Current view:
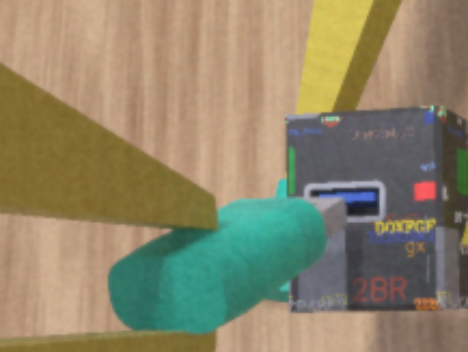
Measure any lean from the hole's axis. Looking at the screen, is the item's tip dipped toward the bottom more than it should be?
No
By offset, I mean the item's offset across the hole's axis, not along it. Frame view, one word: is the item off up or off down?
down
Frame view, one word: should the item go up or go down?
up
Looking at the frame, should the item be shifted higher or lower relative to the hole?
Higher
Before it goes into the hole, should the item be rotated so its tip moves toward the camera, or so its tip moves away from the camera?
It should be rotated so its tip moves toward the camera.
